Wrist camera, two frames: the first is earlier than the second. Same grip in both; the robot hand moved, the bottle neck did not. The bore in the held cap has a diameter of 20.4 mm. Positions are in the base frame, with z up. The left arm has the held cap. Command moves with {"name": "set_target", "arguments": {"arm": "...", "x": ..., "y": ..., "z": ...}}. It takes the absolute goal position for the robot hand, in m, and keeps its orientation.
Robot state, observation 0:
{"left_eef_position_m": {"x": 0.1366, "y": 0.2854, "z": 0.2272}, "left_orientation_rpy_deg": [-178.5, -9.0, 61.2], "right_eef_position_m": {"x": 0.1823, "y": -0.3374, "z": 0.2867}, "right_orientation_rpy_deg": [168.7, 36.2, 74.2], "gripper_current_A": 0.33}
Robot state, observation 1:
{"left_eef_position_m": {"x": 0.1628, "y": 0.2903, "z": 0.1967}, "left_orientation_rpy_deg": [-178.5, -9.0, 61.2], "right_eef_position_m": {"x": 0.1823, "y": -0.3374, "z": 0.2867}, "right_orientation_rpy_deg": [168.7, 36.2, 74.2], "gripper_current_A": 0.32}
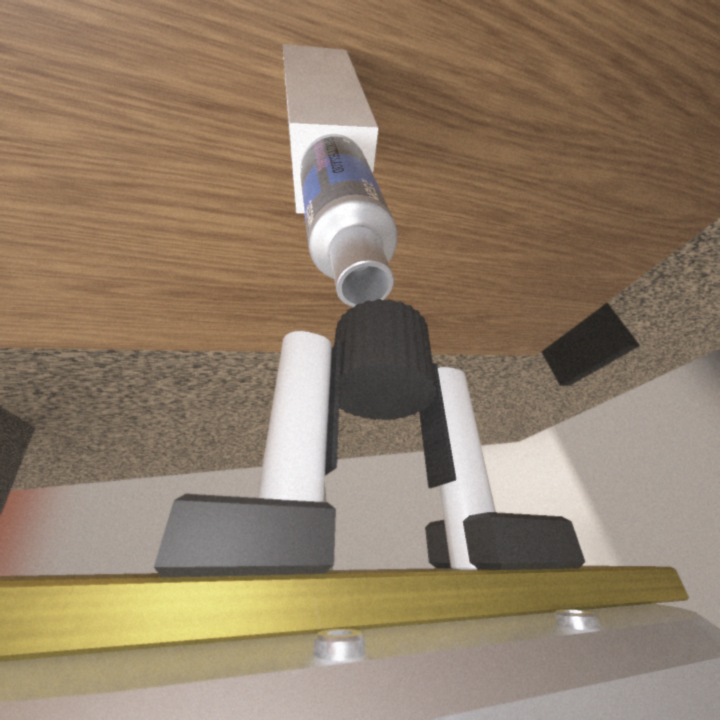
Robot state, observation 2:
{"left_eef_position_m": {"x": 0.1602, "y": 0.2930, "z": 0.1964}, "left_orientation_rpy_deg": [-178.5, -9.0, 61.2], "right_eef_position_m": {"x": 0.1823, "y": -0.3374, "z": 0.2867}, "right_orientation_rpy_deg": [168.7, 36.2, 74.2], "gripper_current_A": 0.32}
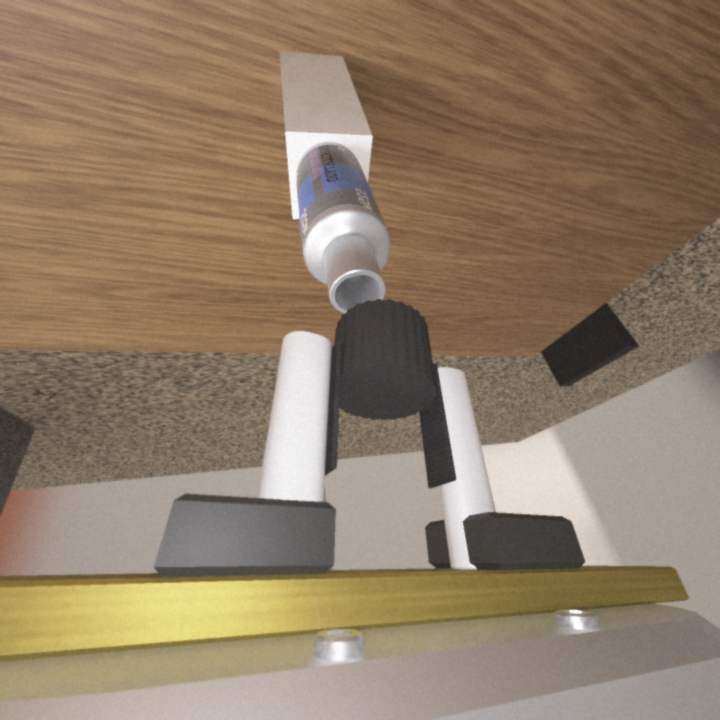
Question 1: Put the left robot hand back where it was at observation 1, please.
{"name": "set_target", "arguments": {"arm": "left", "x": 0.1628, "y": 0.2903, "z": 0.1967}}
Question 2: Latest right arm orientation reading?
[168.7, 36.2, 74.2]
